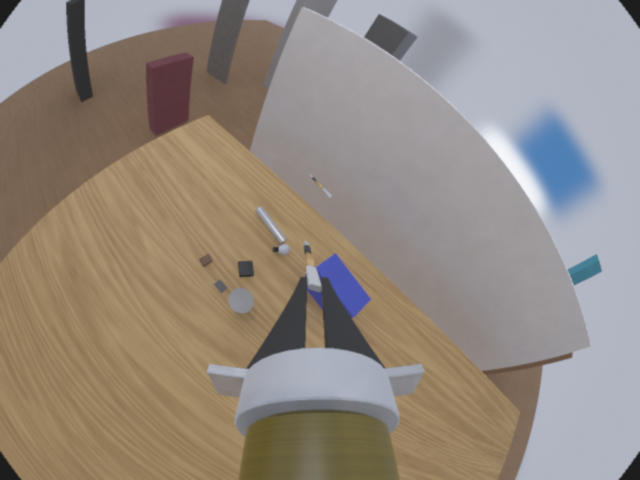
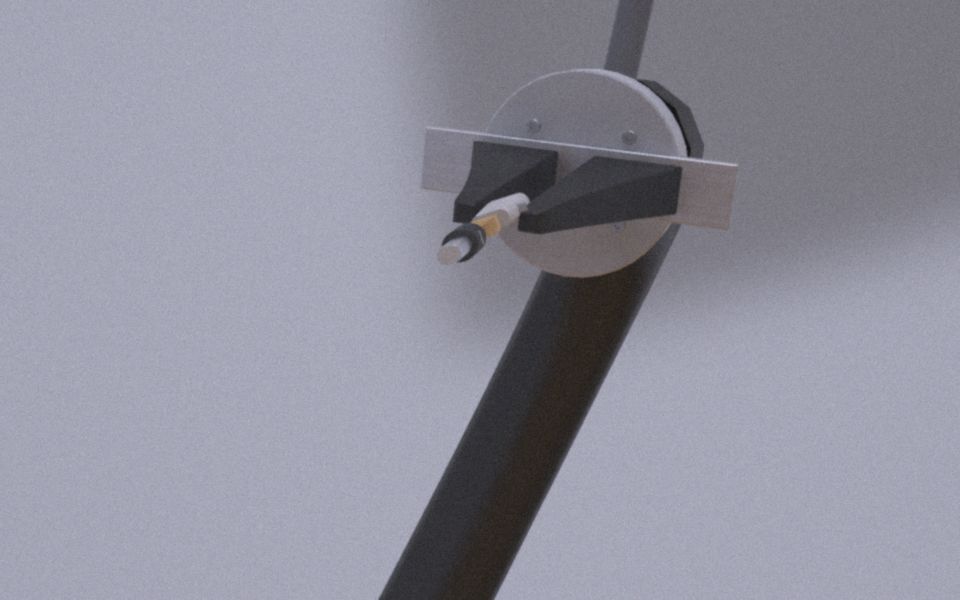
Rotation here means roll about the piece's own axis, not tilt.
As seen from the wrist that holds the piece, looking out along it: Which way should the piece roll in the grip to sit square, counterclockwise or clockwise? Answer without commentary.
Counterclockwise

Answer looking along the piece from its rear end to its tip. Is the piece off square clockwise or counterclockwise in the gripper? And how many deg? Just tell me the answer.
Clockwise, 24 degrees
